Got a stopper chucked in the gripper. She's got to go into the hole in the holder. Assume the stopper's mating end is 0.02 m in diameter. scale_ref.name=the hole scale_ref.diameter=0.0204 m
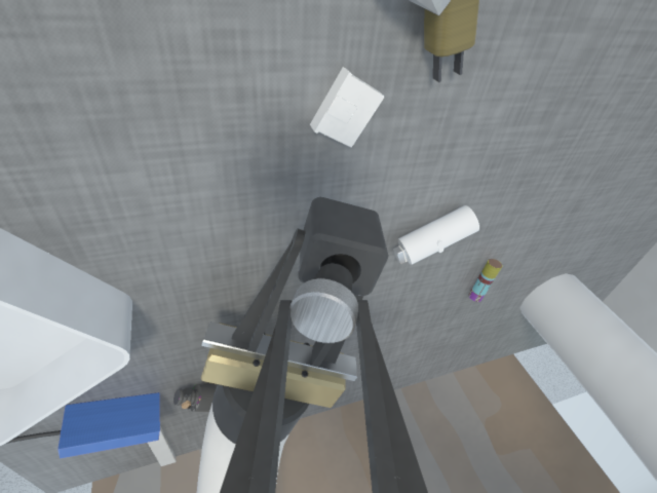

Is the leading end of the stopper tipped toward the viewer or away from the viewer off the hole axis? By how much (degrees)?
Away, 1°
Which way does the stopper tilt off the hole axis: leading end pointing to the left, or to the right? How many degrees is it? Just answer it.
Right, 13°
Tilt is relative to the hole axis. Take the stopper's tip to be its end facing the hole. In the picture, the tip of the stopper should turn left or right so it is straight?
left
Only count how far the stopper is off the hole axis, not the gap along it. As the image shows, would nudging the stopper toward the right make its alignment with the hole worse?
No
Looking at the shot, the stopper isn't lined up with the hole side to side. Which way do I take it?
Right
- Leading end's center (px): x=334, y=278
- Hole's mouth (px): x=340, y=271
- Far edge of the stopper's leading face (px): x=335, y=291
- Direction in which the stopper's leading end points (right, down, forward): [0.22, -0.55, 0.81]
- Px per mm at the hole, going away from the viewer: 1.6
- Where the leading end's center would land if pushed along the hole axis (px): x=334, y=270
